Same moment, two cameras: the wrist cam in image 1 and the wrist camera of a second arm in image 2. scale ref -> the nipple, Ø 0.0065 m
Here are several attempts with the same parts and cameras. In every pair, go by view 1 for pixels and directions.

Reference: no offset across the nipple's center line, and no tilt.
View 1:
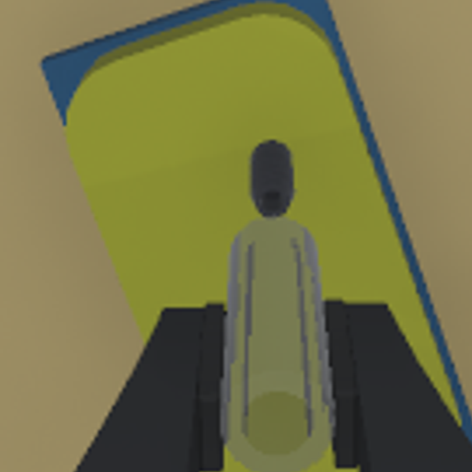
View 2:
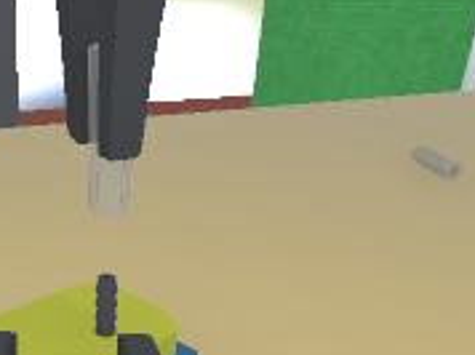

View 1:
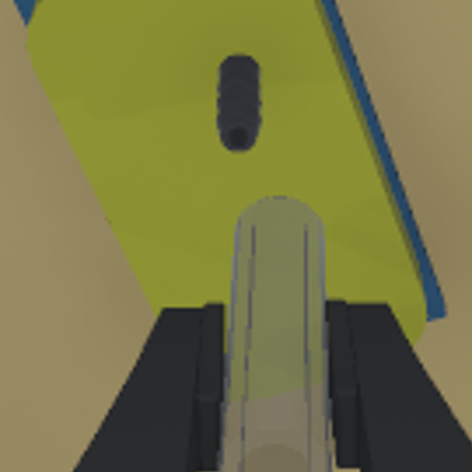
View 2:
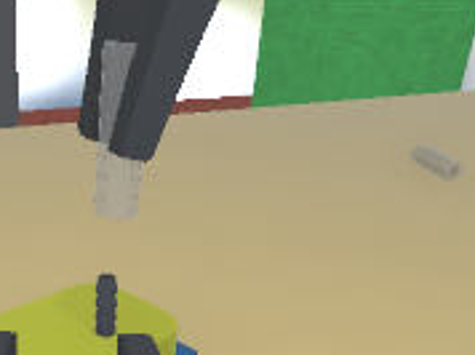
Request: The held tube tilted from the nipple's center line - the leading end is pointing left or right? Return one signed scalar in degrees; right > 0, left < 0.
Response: 2
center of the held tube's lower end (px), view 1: (279, 232)

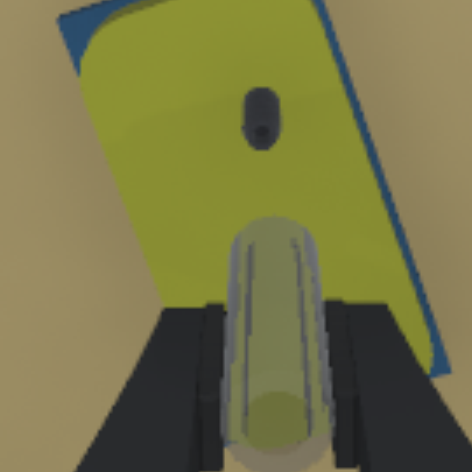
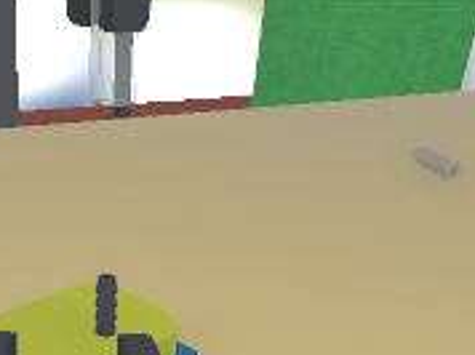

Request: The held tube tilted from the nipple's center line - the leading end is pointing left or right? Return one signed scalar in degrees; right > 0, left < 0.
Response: 0
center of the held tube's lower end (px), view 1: (273, 256)

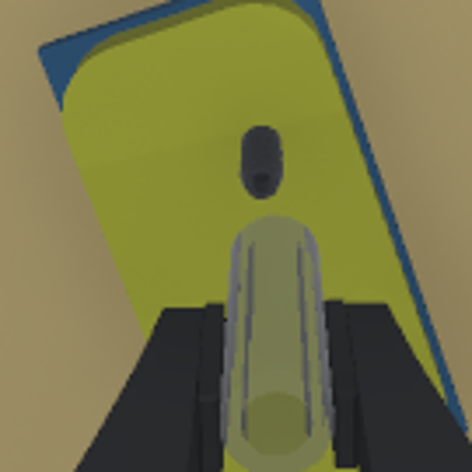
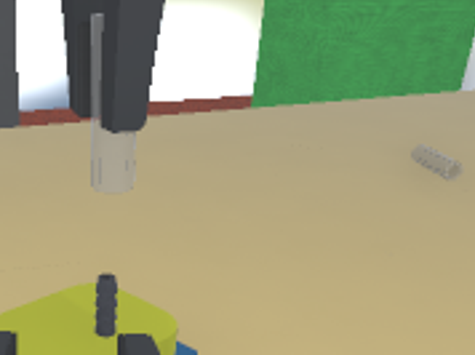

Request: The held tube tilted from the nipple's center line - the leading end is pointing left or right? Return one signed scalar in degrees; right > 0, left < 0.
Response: 0
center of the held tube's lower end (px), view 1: (275, 256)
